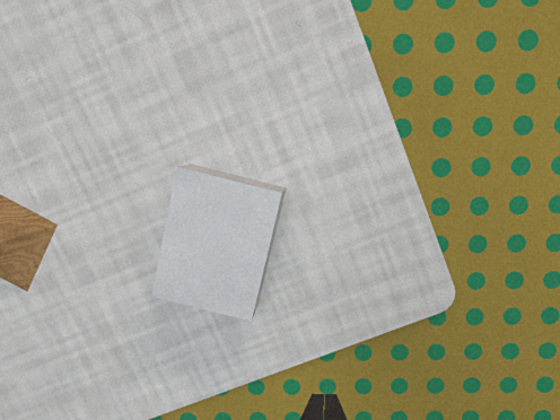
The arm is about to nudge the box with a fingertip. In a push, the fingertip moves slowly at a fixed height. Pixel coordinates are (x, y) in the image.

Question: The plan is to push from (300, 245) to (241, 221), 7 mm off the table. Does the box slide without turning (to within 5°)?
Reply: No.
